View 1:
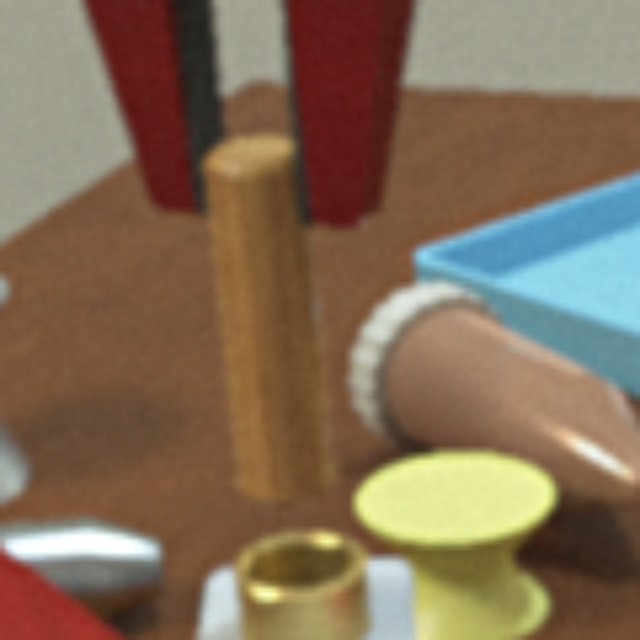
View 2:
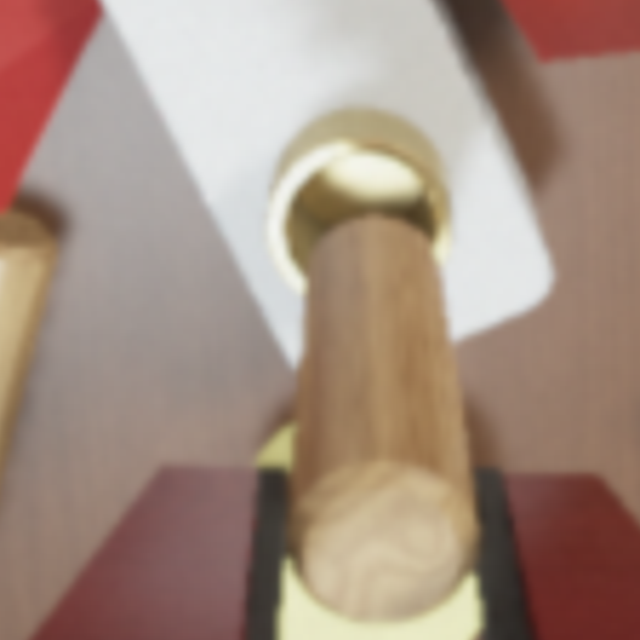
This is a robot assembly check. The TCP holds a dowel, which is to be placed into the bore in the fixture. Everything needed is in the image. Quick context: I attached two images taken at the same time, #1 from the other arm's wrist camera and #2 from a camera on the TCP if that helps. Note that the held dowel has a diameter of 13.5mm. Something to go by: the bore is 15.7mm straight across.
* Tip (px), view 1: [286, 488]
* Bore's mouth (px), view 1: [299, 562]
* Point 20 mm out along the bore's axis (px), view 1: [288, 436]
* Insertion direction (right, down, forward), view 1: [0.05, 0.88, 0.47]
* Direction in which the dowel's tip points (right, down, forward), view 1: [0.05, 0.88, 0.48]
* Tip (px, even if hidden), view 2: [374, 278]
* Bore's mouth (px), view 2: [360, 229]
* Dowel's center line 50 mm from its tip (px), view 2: [382, 553]
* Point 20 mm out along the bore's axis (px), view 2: [362, 310]
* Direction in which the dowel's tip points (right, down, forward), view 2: [-0.01, -0.32, 0.95]
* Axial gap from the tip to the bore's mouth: 11.6 mm
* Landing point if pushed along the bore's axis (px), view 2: [372, 233]
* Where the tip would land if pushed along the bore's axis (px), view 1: [293, 560]
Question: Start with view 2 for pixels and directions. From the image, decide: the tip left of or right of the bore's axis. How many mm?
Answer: Right, 1.2 mm
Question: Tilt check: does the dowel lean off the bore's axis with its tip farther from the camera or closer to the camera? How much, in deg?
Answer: Farther, 1°
